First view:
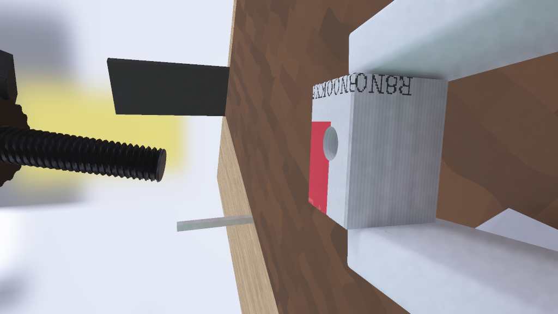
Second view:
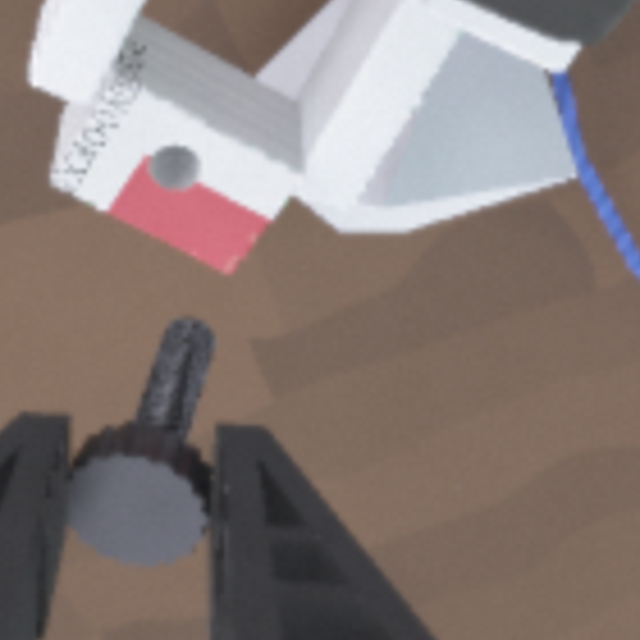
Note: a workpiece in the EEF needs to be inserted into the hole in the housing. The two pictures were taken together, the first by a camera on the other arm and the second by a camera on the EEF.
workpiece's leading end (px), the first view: (162, 165)
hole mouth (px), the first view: (330, 143)
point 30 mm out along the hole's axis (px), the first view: (163, 141)
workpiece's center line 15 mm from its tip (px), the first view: (65, 152)
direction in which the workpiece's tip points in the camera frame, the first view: [0.97, 0.15, 0.21]
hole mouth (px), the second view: (175, 168)
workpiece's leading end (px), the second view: (190, 337)
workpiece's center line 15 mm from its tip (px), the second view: (162, 422)
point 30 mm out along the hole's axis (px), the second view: (166, 307)
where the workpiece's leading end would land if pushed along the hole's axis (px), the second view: (196, 194)
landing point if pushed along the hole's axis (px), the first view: (325, 163)
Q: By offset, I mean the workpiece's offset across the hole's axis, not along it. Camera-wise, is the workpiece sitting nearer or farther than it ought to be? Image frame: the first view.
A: farther
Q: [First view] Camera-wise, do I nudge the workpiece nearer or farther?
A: nearer
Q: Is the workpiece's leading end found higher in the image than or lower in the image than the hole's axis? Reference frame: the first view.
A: lower
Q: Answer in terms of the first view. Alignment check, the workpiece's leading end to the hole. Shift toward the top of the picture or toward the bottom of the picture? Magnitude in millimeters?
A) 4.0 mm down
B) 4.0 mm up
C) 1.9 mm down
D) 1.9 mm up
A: B
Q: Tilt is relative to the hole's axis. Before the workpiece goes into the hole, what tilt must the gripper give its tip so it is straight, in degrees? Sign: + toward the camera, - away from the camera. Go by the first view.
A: -3.7°
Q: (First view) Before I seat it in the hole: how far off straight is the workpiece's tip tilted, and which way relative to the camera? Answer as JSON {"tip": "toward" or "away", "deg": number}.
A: {"tip": "toward", "deg": 3.7}
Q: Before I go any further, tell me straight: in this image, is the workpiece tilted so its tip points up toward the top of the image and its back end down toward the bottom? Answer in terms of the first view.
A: No
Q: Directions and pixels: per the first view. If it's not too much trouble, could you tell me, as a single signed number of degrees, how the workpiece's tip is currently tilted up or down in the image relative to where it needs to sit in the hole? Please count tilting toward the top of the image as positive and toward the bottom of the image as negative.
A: -8.7°
